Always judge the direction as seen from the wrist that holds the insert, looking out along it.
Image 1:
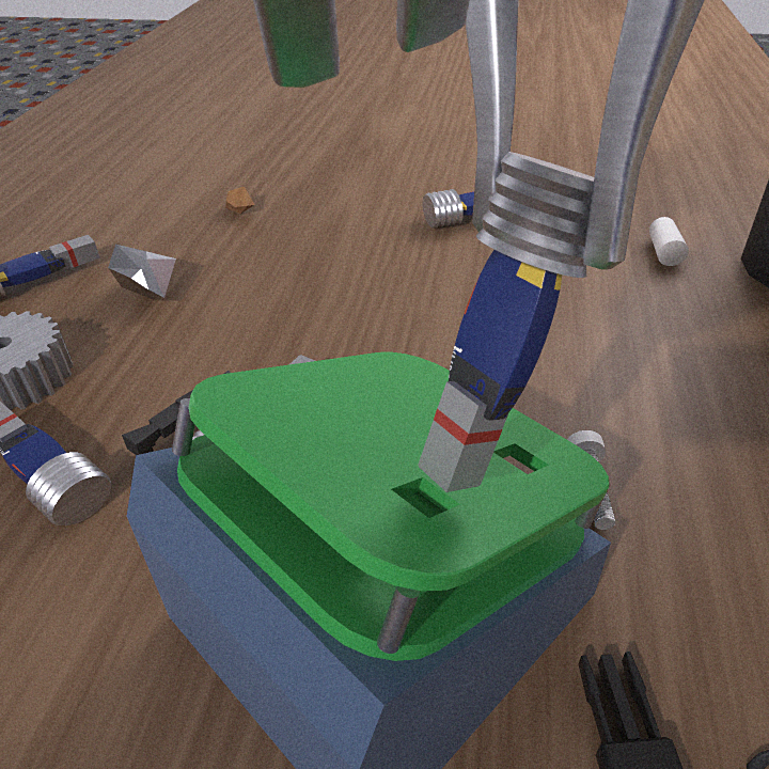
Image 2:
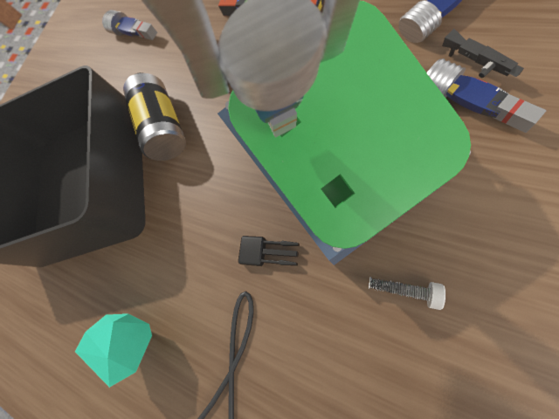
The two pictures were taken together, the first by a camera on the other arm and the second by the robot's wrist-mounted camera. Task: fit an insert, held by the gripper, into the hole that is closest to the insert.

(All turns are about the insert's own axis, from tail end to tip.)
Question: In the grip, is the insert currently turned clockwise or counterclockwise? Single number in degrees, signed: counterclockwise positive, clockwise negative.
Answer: 6
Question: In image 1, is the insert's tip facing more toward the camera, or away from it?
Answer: Away
